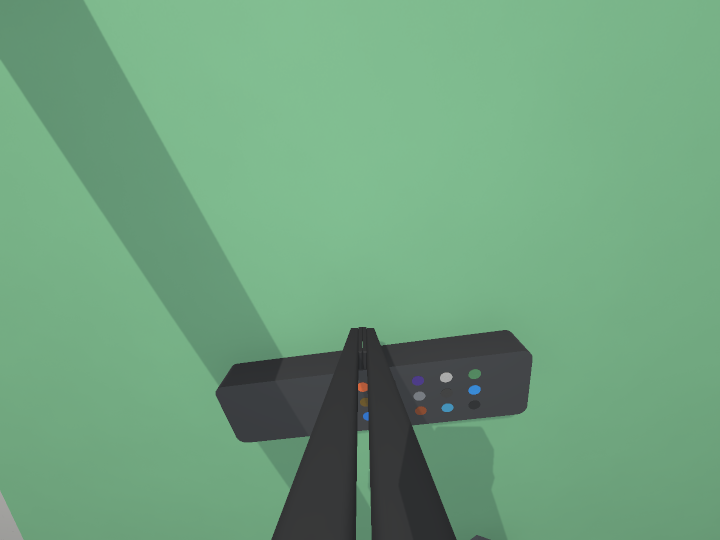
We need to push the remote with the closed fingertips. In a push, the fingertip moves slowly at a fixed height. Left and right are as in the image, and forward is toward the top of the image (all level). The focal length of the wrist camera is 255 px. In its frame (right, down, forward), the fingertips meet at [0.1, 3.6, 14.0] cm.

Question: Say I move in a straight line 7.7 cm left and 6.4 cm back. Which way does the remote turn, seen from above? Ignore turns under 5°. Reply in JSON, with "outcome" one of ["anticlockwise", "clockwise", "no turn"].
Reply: {"outcome": "anticlockwise"}

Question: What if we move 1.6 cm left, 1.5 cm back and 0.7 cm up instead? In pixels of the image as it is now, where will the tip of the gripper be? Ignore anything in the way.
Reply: [332, 365]
